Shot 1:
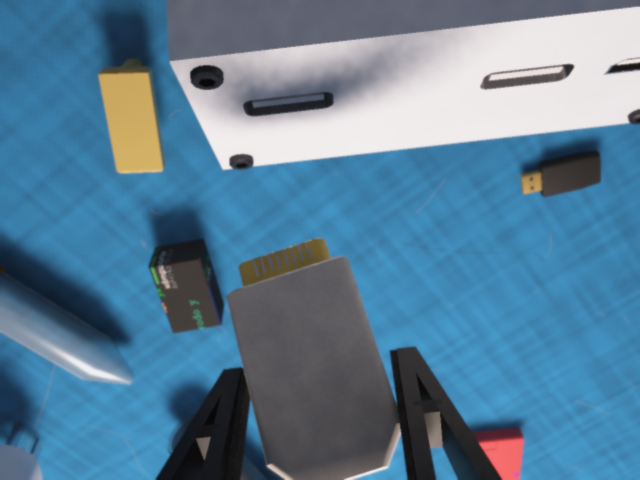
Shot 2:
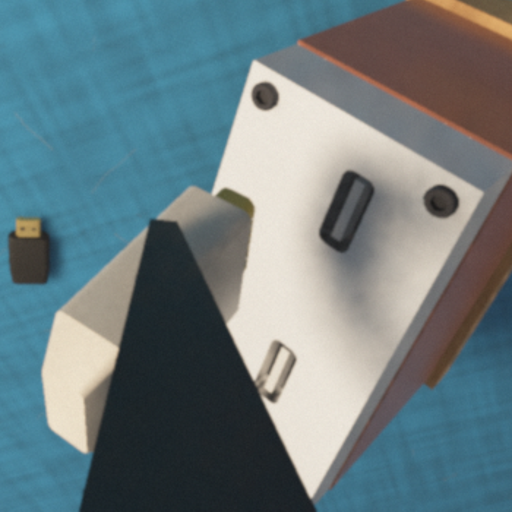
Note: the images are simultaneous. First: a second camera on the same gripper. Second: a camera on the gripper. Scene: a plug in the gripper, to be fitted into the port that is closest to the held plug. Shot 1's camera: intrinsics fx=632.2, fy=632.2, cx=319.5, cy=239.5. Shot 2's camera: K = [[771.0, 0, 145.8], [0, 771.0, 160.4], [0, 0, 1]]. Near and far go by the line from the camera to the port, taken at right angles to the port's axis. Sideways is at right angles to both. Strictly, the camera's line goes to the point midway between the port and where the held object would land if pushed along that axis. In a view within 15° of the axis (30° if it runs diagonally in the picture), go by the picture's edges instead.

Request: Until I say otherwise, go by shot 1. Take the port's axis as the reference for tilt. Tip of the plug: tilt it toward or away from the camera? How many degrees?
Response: Toward, 8.4°

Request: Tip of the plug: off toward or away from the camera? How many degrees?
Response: Away, 8.4°
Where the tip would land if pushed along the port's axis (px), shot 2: (323, 175)
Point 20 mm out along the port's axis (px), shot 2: (291, 250)
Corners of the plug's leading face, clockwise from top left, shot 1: (235, 264), (323, 235), (327, 247), (244, 275)
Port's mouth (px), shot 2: (345, 212)
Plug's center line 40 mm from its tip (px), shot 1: (338, 450)
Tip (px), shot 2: (234, 230)

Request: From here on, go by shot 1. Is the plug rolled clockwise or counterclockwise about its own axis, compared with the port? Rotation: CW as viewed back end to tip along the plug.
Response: Counterclockwise

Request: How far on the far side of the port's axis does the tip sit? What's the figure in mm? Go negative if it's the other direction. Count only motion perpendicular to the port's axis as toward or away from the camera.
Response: 7.5

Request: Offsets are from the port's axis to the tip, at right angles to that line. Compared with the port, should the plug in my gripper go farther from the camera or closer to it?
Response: It should go closer to the camera.

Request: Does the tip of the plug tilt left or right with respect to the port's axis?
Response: Left

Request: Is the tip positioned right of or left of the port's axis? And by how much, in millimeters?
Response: Left, 4.4 mm
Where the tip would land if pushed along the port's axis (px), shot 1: (270, 122)
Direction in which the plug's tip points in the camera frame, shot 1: [-0.28, -0.88, 0.39]
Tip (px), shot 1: (282, 255)
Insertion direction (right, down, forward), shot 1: [-0.11, -0.96, 0.26]
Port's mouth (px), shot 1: (288, 104)
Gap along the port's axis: 30.4 mm
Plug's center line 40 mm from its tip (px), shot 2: (88, 386)
